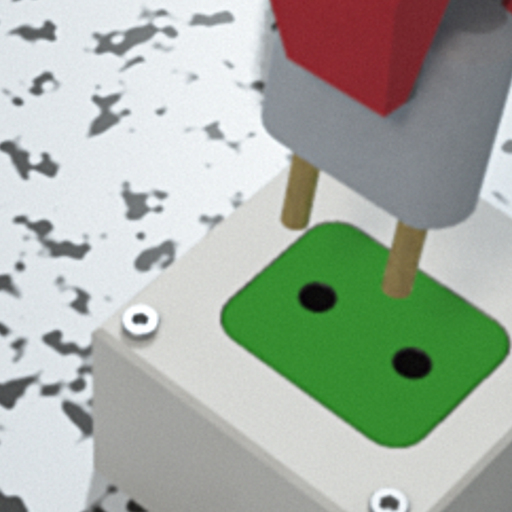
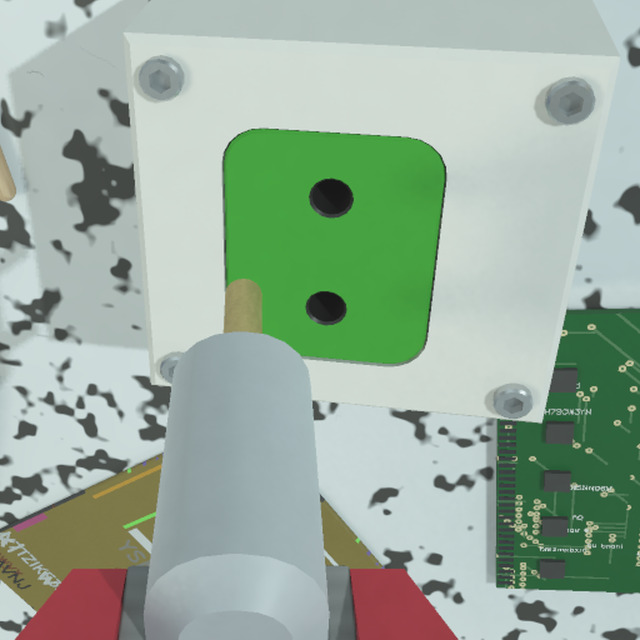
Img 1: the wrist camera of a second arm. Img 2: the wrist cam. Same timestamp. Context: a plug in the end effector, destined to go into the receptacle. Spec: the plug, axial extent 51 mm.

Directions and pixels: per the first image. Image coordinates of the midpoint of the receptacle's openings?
[364, 329]

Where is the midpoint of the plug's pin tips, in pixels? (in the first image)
[344, 256]

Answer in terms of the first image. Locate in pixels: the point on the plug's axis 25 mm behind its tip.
[374, 126]

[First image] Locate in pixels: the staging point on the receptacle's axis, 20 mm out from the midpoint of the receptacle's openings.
[376, 250]

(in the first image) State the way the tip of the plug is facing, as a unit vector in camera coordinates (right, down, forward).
[-0.05, 0.71, 0.70]

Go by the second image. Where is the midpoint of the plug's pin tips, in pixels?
[244, 355]

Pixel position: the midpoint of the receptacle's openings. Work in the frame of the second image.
[328, 255]

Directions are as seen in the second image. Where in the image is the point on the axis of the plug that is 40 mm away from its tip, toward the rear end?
[239, 620]

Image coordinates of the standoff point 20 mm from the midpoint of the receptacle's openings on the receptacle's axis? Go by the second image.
[314, 334]

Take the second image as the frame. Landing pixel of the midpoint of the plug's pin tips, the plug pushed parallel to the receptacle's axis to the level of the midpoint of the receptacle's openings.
[272, 250]

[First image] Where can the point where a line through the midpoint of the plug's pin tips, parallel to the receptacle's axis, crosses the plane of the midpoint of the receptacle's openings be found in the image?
[329, 360]

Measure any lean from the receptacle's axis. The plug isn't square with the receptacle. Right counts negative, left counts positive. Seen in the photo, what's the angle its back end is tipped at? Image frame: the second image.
-9°

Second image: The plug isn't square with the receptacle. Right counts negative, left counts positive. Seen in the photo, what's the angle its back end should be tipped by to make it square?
9°

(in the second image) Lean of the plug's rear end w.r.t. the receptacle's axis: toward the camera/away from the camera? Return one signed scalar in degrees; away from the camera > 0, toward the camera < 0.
-3

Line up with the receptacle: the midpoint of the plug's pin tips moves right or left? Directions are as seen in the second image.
right

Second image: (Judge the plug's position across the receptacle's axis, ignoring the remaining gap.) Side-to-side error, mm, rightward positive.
-8.2 mm

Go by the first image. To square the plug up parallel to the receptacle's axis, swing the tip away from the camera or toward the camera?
away

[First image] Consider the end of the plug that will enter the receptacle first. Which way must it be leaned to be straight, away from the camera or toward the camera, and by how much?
Away from the camera, 8°
